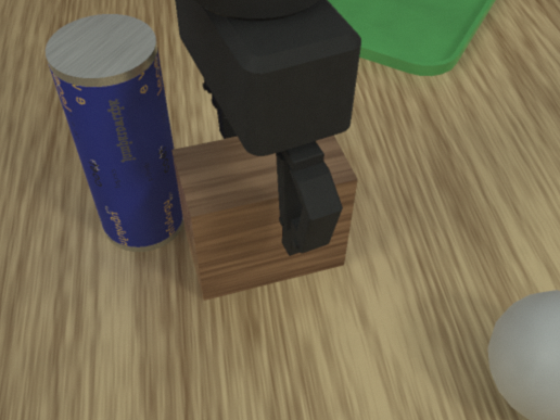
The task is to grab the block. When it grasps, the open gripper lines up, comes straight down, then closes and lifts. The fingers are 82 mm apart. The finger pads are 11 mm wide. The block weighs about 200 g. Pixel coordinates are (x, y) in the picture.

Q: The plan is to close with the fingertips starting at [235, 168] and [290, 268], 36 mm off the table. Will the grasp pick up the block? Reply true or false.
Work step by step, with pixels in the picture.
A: Way in: clear.
The fingers overlap it by 41 mm from their tips.
Width at the pads: 50 mm
Once gripped, the pads press on it about 5° from head-on.
Weight: about 200 g
Center of mass: [263, 211], 2 mm horizontally from the middle of where it's gripped
The pads can hold that.
Answer: true
